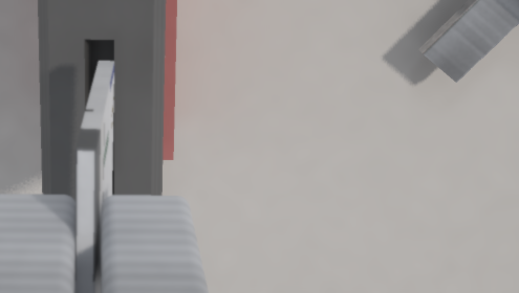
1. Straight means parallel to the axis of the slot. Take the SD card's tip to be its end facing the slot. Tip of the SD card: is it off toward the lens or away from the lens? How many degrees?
Away from the lens, 2.4°

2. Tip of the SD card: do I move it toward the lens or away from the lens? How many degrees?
Toward the lens, 2.4°

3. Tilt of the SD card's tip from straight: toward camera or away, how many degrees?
Away, 2.4°

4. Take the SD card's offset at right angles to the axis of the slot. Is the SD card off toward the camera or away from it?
toward

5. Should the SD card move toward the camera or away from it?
away

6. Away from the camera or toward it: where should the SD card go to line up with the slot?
Away from it

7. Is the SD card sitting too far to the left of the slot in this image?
No

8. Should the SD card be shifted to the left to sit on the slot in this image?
Yes
